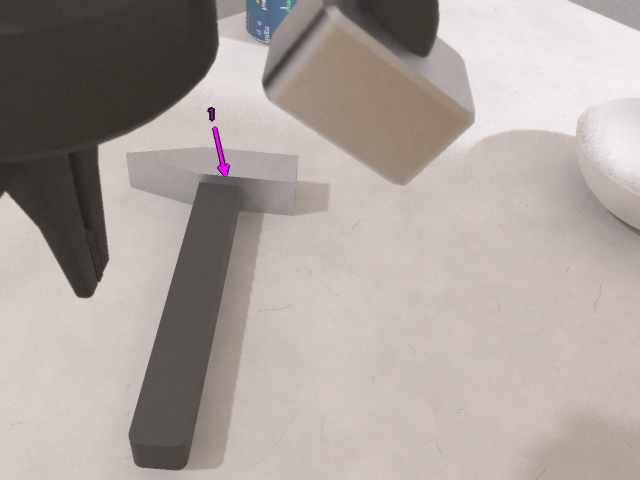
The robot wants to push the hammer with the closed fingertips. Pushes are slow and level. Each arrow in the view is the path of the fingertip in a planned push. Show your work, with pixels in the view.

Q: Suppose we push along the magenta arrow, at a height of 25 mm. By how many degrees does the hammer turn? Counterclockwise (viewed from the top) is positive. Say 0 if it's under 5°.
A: Center of mass: (225, 190)
Path: (214, 128) to (225, 174)
The line of the push goes through the center of mass.
That leaves almost no lever to turn it.
Answer: 0
